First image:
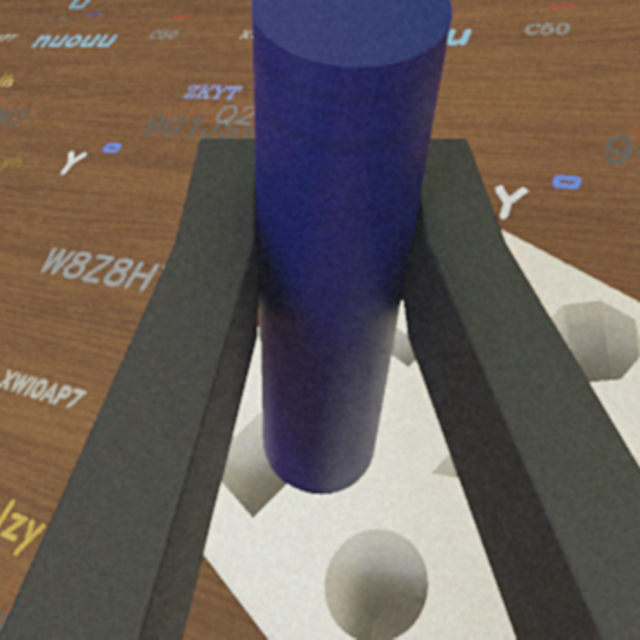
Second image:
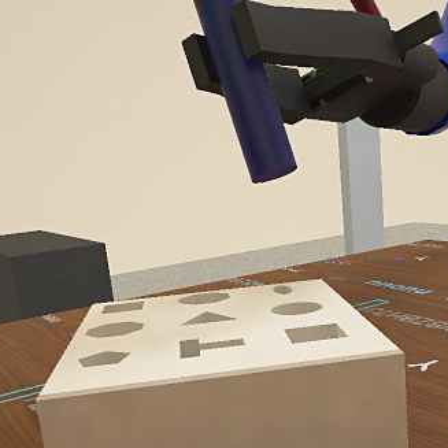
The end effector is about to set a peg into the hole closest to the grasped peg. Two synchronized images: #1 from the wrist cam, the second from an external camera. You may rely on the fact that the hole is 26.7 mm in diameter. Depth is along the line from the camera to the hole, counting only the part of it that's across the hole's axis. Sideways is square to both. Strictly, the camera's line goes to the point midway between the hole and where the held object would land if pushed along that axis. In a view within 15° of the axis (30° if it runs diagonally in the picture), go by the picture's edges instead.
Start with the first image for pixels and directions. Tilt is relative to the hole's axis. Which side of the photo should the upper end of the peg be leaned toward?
The left.
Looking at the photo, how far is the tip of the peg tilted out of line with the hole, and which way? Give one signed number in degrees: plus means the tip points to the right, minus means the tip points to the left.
-14°
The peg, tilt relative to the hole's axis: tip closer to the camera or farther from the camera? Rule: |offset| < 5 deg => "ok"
Farther
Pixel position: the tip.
(319, 437)
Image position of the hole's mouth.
(375, 583)
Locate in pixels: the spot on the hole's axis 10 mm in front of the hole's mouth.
(365, 566)
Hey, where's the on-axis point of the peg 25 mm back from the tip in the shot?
(323, 373)
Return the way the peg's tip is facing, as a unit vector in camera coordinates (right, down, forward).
[0.00, 0.73, 0.68]
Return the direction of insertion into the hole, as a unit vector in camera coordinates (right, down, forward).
[0.31, 0.74, 0.60]
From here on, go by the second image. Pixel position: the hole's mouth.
(296, 308)
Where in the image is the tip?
(274, 174)
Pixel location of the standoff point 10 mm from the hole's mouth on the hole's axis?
(295, 288)
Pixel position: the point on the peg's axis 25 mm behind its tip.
(258, 124)
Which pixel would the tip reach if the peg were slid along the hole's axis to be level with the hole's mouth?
(286, 308)
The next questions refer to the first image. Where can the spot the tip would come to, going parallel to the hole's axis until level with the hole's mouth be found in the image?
(393, 572)
